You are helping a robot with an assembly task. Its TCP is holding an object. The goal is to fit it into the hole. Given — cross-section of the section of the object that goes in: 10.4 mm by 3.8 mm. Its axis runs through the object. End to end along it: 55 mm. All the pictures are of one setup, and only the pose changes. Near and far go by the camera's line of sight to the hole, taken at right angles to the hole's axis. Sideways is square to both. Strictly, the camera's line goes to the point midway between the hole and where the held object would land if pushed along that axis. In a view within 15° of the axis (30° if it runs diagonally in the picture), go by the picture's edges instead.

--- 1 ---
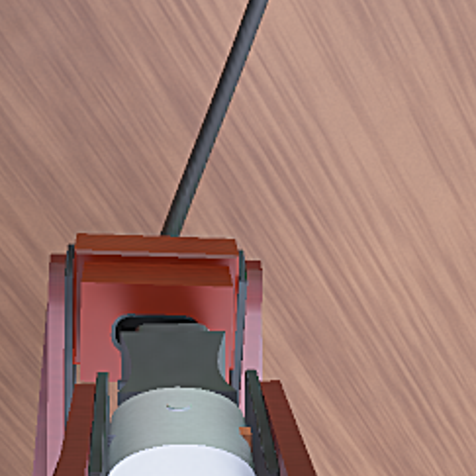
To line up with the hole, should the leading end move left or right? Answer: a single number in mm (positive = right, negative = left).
-2
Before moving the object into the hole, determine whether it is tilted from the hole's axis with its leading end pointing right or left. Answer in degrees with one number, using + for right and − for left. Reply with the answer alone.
0
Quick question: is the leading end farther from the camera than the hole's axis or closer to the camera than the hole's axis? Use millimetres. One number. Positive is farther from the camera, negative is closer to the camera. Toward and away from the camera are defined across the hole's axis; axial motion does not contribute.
0
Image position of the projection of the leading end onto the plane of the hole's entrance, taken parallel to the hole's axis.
(171, 336)
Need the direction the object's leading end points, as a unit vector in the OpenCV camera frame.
[-0.05, -0.37, 0.93]

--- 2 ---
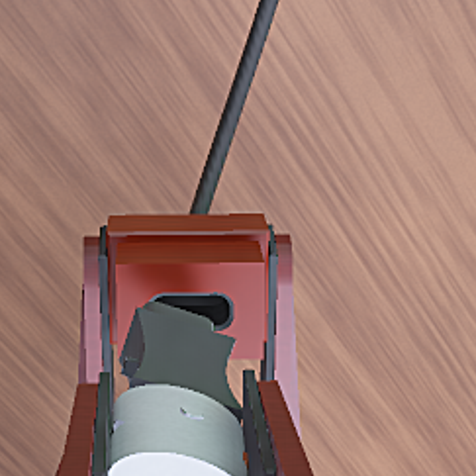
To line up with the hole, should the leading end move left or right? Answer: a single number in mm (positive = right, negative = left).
2
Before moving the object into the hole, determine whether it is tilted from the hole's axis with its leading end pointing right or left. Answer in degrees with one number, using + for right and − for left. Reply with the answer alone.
1
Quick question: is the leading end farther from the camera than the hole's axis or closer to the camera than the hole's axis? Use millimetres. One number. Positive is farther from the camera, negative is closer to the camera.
-1
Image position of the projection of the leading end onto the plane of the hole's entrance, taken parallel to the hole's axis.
(176, 309)
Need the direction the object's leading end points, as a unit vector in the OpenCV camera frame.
[-0.03, -0.43, 0.90]

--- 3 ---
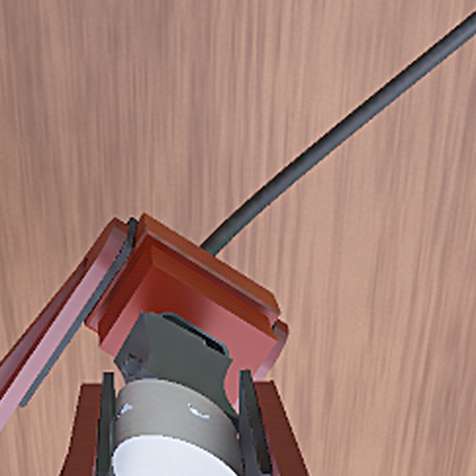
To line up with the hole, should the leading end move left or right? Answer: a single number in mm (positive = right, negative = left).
2
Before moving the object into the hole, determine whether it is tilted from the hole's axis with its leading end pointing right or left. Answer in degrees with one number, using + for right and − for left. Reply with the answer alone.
2
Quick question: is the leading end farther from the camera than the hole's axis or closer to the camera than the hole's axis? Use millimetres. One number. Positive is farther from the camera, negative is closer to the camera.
-3
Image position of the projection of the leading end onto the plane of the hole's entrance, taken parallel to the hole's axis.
(170, 330)
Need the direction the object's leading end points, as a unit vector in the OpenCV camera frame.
[-0.05, -0.37, 0.93]

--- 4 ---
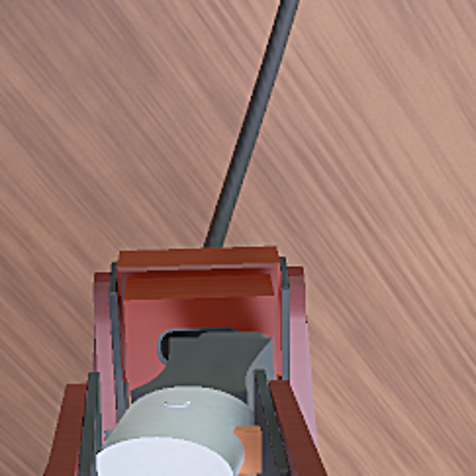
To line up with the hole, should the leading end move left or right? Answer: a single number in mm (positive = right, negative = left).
-5
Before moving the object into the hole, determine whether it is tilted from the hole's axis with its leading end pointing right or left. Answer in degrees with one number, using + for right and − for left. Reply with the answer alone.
9
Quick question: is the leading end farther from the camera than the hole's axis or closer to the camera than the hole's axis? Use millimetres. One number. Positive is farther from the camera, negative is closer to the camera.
-1
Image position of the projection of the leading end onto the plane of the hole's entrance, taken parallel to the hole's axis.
(233, 342)
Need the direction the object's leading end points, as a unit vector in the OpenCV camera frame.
[0.15, -0.34, 0.93]

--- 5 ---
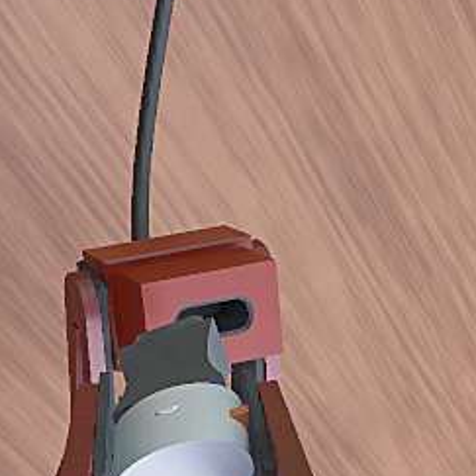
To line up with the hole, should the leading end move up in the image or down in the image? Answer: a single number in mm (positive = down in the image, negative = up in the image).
-5
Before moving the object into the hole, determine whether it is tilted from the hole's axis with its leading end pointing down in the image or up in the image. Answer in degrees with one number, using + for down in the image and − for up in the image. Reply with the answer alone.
-13
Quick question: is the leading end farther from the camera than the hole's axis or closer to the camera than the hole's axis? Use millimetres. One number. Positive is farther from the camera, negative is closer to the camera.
-8
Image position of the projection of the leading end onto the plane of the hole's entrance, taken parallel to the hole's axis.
(152, 324)
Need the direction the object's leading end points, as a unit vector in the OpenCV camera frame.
[-0.05, -0.37, 0.93]

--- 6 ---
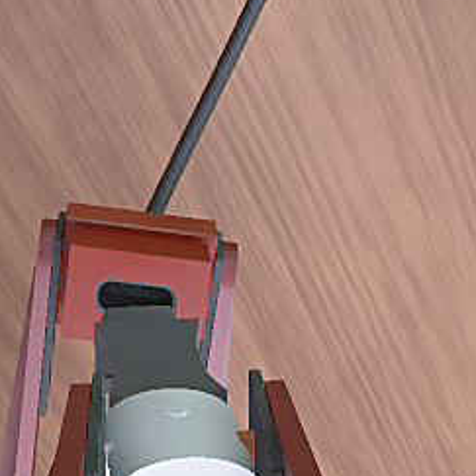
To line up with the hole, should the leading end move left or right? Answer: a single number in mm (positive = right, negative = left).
-1
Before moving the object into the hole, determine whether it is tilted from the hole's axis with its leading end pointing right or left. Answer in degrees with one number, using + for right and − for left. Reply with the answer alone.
-5
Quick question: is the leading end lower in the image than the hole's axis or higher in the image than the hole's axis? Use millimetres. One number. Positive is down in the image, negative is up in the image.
-2
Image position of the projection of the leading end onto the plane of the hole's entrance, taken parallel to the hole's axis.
(138, 286)
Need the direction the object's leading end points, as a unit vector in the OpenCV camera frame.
[-0.14, -0.44, 0.89]

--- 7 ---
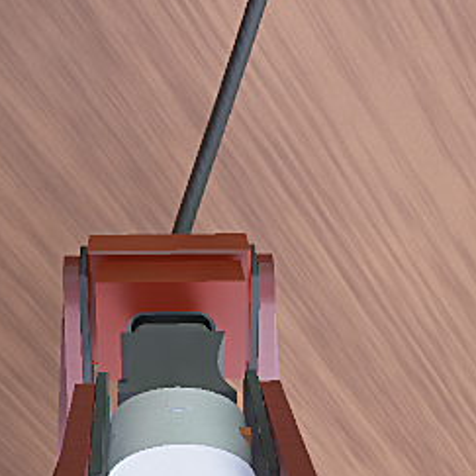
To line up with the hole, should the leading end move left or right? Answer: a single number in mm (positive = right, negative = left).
0
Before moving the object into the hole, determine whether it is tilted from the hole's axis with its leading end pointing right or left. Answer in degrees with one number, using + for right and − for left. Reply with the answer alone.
0
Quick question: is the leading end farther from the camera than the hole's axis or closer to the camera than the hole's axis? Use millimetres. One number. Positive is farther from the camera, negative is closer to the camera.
0
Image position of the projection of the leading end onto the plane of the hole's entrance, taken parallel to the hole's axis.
(171, 331)
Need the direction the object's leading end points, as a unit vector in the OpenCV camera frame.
[-0.05, -0.37, 0.93]

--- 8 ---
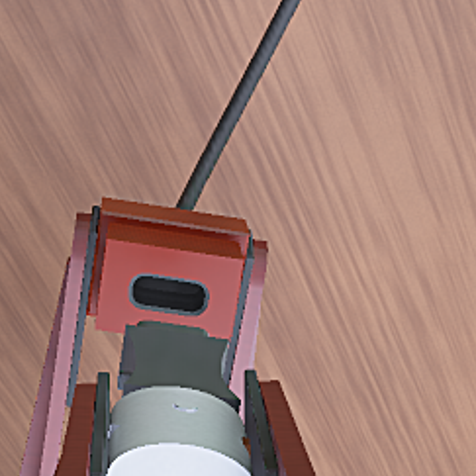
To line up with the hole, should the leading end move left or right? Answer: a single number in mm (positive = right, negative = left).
0
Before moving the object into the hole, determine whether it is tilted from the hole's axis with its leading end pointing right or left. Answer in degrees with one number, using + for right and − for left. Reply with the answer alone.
0
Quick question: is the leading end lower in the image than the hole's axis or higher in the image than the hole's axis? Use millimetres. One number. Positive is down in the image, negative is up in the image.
0
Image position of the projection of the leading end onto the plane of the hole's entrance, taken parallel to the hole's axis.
(168, 295)
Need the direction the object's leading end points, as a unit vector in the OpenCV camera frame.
[-0.05, -0.37, 0.93]
